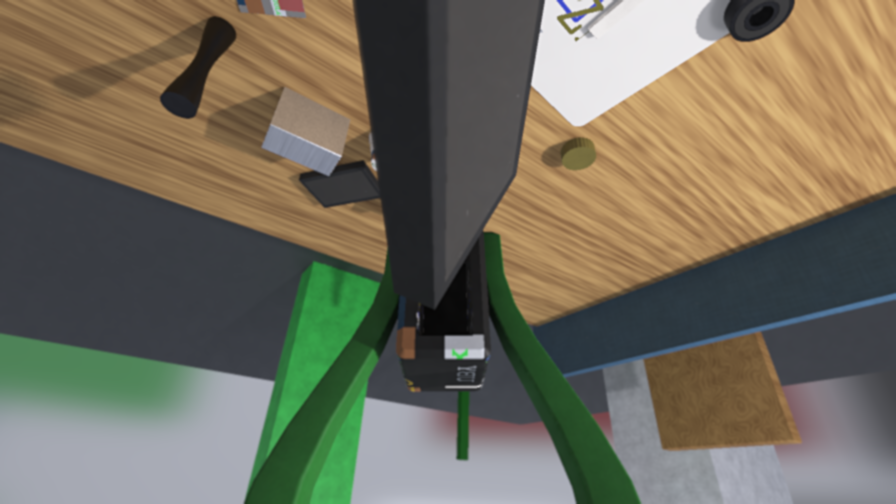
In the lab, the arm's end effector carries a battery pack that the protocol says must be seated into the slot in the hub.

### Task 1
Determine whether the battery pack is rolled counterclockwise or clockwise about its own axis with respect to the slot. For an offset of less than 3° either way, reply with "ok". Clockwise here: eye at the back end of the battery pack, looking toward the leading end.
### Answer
clockwise

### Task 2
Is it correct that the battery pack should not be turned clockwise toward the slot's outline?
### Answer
Yes

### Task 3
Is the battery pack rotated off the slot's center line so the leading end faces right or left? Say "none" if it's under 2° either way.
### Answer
none

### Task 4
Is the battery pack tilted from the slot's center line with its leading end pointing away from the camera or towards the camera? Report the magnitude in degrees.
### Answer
towards, 8°

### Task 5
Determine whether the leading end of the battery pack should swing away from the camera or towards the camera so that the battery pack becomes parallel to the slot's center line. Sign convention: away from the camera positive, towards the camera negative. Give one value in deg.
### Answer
8

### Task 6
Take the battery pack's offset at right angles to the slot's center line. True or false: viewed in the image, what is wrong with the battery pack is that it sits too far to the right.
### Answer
True

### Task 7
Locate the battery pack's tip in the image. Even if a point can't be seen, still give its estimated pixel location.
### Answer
[463, 228]

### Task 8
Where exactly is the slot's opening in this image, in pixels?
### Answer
[445, 238]

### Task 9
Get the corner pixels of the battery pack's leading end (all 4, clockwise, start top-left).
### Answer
[485, 170], [512, 178], [433, 307], [399, 293]

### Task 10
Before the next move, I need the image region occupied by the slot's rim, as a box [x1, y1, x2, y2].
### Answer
[416, 165, 473, 335]

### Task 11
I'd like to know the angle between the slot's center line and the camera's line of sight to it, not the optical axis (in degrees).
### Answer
37°

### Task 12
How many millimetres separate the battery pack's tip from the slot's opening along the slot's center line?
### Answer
4.8 mm

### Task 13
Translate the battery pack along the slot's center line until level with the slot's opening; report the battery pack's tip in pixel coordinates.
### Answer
[463, 238]
